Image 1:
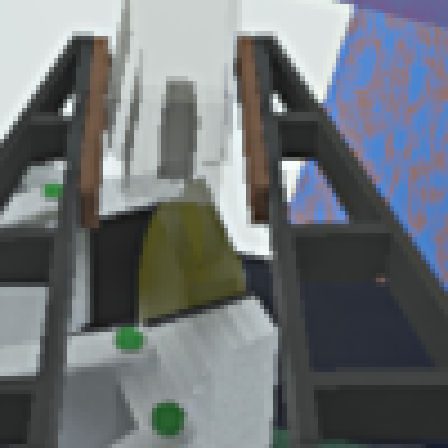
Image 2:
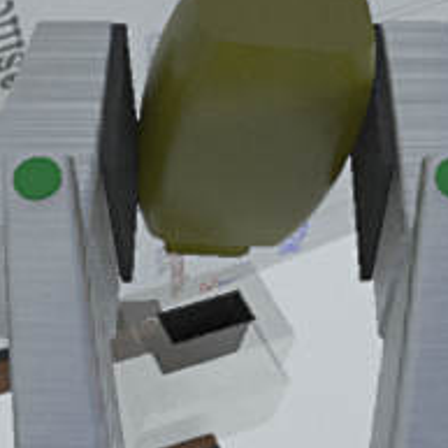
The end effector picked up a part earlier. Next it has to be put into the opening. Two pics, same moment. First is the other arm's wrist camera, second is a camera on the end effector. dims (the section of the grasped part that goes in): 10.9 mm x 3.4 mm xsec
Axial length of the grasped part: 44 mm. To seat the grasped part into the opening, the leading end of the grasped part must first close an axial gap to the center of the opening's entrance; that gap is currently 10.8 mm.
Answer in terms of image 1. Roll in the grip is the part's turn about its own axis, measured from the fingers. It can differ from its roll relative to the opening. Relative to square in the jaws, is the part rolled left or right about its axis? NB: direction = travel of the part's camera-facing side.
Left
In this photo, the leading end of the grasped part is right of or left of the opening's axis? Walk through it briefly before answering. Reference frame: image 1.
Tip at [204, 199], opening at [178, 147]
Gap along the axis ≈ 10.8 mm
Pushed straight in, it lands at [204, 153]
Its miss has a component of 26.2 px right
Scale that way ≈ 6.6 px/mm
Offset = 26.2 / 6.6 = 4.0 mm
Answer: Right
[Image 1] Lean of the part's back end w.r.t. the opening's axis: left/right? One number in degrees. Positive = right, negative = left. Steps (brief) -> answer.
Tip at [204, 199]
20 mm back along its center line: [192, 284]
If it were straight, that would be at [205, 277]
The difference has a component of 12.8 px left
At about 6.01 px/mm, that's 12.8 / 6.01 = 2.1 mm
Its back end leans asin(2.1 / 20) = 6° that way, so its tip points right
Answer: -6
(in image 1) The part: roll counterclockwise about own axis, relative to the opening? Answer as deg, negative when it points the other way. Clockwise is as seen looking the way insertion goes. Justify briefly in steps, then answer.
Across its tip, its midline runs from [196, 201] to [213, 198]
Matched to the opening, that would run from [195, 198] to [214, 200]
So it's rolled about 23° clockwise
Answer: -23
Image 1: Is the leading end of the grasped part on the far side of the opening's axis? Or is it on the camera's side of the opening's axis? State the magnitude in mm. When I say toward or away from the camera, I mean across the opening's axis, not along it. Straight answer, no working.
Camera's side, 1.3 mm
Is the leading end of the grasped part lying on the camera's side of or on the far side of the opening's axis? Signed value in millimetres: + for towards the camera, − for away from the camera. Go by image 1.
1.3
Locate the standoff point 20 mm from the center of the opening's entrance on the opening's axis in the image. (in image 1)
[180, 230]
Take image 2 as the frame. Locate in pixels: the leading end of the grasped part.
[203, 246]
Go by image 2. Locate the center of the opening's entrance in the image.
[206, 316]
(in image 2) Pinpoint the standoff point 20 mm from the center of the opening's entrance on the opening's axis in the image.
[241, 222]
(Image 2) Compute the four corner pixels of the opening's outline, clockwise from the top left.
[159, 315], [237, 292], [252, 318], [174, 342]
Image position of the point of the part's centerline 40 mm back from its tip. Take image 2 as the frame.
[276, 36]
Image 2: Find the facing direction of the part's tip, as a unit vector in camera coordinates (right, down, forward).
[-0.20, 0.64, 0.74]
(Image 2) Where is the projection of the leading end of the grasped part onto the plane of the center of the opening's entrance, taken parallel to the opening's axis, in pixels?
[187, 295]
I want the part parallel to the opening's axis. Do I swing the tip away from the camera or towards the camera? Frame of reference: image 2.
Towards
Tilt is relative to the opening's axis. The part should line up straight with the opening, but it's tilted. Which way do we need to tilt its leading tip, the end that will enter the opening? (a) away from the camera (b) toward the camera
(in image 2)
b
